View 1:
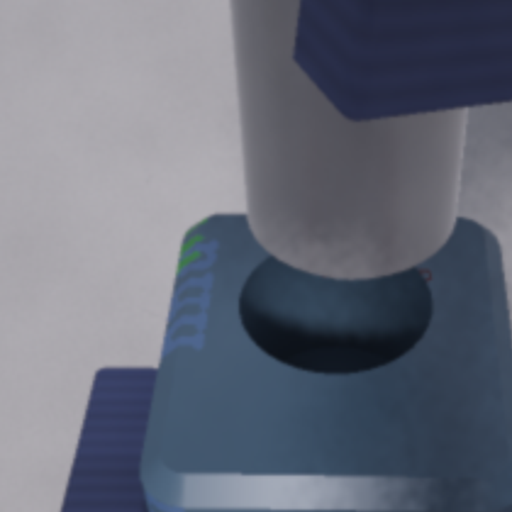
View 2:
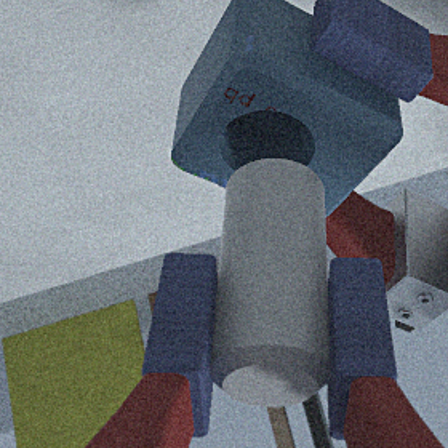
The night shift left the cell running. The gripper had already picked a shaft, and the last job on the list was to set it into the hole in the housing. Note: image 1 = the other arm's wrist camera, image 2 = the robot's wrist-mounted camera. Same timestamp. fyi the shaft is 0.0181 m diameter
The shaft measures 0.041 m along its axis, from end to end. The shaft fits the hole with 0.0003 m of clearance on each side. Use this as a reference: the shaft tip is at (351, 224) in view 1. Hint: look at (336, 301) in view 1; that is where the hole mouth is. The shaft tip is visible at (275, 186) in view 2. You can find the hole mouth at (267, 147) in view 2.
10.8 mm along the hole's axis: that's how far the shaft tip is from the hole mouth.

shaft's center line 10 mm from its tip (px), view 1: (352, 129)
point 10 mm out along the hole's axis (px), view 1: (336, 221)
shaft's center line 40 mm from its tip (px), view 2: (270, 381)
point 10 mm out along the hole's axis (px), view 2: (265, 185)
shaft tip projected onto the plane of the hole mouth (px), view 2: (276, 145)
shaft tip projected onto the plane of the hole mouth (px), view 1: (350, 311)

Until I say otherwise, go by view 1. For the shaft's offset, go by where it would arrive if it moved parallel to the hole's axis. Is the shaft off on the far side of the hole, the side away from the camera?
No

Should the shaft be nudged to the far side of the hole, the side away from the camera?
Yes

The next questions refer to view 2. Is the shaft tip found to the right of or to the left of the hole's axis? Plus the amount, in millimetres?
right, 1.8 mm
